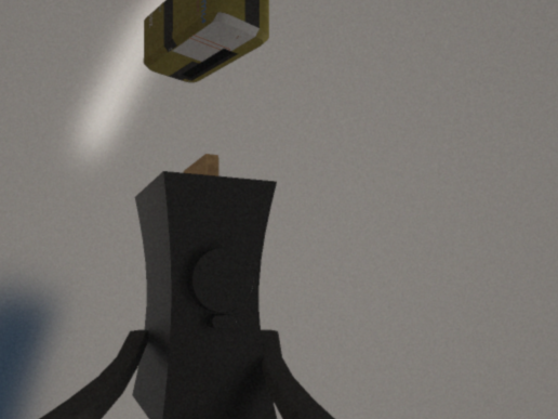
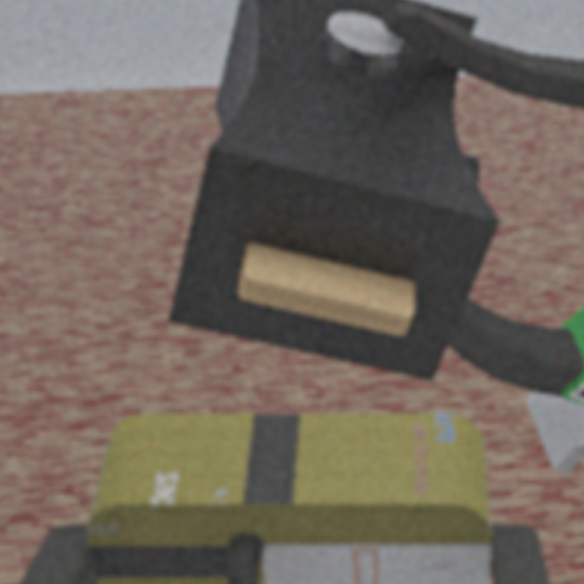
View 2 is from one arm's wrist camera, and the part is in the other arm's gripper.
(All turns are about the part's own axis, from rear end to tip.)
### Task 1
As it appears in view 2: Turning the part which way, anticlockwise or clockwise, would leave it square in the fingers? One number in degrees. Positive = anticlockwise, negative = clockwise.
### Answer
-22

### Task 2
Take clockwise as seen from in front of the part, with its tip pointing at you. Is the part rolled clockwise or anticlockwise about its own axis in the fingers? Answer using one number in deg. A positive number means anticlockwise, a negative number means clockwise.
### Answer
+22

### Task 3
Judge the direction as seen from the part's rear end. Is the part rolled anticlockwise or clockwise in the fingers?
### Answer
clockwise
